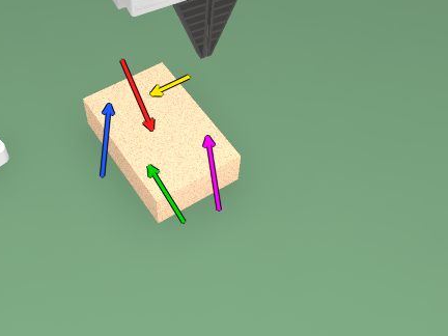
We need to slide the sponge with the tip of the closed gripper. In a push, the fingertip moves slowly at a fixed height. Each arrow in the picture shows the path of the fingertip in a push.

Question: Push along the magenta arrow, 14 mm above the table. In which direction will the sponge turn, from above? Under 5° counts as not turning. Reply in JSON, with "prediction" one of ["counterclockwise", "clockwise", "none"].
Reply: {"prediction": "counterclockwise"}
